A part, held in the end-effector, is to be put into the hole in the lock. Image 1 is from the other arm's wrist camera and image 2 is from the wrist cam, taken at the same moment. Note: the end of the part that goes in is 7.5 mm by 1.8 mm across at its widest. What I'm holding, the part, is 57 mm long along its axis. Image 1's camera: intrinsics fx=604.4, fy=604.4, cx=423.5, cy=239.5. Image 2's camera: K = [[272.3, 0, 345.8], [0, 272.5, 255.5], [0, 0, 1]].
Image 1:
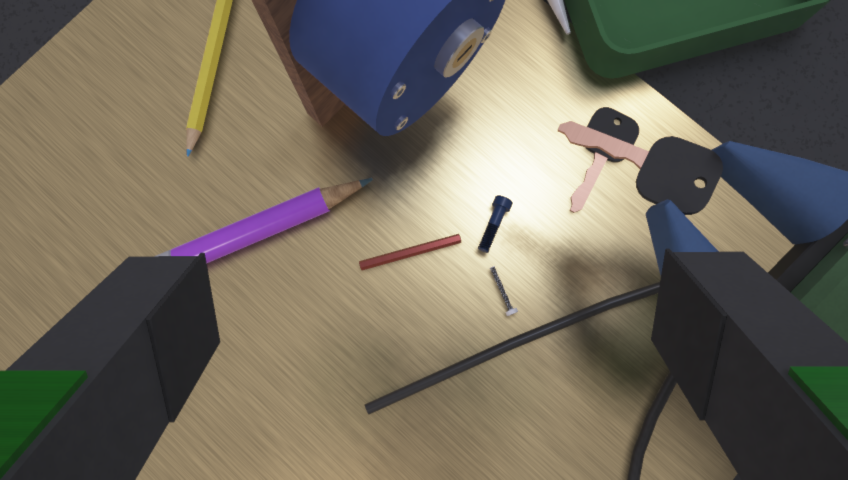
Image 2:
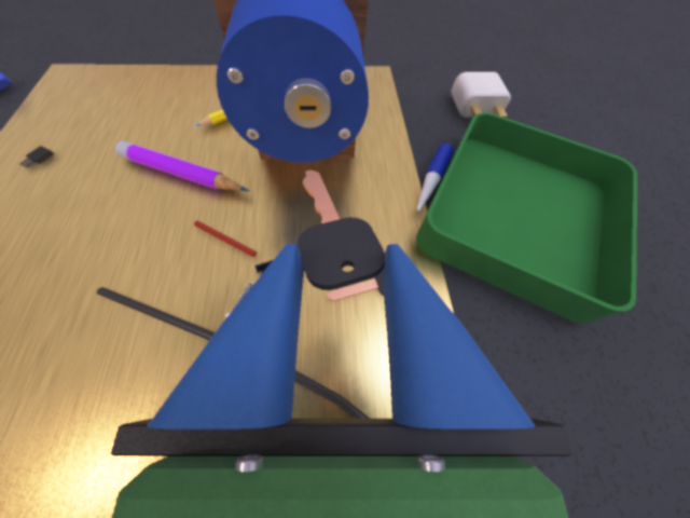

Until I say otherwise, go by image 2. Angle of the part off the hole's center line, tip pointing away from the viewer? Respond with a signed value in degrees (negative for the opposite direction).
13

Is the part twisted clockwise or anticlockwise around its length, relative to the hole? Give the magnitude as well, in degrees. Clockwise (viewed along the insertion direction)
anticlockwise, 3°

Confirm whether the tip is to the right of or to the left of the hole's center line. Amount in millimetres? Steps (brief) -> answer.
Tip at (308, 172), hole at (308, 108)
Gap along the axis ≈ 45.2 mm
Pushed straight in, it lands at (308, 103)
Its miss has a component of 0.5 px to the right
Scale that way ≈ 2.07 px/mm
Offset = 0.5 / 2.07 = 0.2 mm
Answer: right, 0.2 mm

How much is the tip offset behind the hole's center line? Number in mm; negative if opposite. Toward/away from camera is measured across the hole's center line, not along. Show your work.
Image 2: tip at (308, 172), hole at (308, 108)
Image 1: tip at (558, 127), hole at (464, 53)
Let g be the gap along the axis, d the offset away from image 2's camera, and s the offset to the right in image 2
s ≈ 0.2 mm
In image 2 it looks 23.2 mm out along the axis: 0.56 g + 0.83 d = 23.2
In image 1 it looks 43.1 mm out along the axis: 0.97 g + 0.23 d + 0.12 s = 43.1
Solving: g = 45.0 mm, d = -2.4 mm
Answer: -2.4

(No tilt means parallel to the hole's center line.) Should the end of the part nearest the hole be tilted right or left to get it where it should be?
right
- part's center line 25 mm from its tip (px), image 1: (624, 153)
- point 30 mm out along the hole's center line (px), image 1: (525, 104)
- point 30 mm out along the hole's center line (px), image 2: (307, 151)
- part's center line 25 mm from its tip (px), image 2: (324, 211)
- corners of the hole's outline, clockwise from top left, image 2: (299, 105), (316, 105), (316, 110), (299, 110)
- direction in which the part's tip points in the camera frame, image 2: [-0.31, -0.73, 0.61]
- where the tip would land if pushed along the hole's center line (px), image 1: (465, 49)

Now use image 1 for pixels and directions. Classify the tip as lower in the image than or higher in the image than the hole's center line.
higher

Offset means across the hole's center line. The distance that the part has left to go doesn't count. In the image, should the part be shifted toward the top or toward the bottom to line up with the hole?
Toward the bottom
